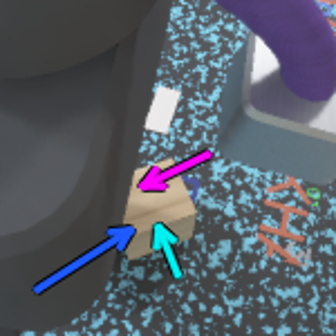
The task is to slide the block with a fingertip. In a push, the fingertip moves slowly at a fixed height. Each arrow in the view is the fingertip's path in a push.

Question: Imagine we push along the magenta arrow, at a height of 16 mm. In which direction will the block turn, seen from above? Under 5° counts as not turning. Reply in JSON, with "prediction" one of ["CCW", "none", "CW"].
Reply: {"prediction": "CCW"}

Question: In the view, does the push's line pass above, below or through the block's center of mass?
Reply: Above it

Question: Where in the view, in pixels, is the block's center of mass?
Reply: (150, 209)

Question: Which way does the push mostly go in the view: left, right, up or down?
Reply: left

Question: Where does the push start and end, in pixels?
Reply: From (208, 154) to (143, 185)
